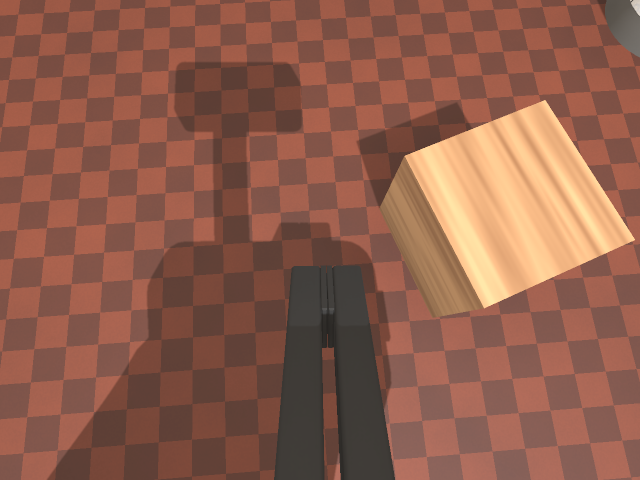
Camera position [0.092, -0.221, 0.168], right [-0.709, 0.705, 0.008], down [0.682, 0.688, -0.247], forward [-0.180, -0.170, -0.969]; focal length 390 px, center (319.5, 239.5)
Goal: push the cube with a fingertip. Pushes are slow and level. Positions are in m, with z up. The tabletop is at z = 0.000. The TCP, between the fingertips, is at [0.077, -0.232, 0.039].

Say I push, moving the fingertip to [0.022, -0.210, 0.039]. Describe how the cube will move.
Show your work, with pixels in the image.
The push goes from [326, 283] to [483, 216].
In the image, it goes mostly right.
The center of mass is at [482, 221]. Projected to the push's height, it's at [497, 210].
The push's line passes through the center of mass.
Pushing right, through the center of mass, slides it with almost no turn.
Answer: It slides along with almost no turn.

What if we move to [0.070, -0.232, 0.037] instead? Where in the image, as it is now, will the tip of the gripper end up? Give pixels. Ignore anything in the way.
[341, 269]

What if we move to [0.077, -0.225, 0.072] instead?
[350, 286]

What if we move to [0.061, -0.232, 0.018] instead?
[354, 261]

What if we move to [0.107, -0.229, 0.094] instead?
[229, 369]

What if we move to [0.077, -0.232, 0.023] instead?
[325, 289]

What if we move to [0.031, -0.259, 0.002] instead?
[353, 182]
